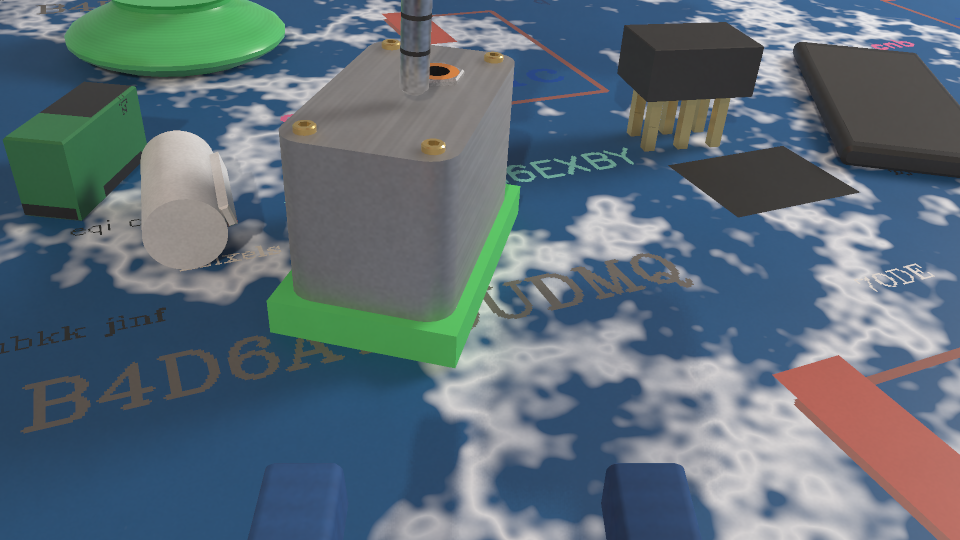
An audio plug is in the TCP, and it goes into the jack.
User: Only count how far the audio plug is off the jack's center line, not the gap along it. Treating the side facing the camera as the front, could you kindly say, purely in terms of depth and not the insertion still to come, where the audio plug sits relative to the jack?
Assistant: In front of it
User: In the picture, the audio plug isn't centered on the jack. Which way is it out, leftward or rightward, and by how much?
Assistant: Leftward, 4.9 mm
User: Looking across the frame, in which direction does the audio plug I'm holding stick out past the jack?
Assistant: To the left.
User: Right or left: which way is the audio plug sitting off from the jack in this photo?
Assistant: left
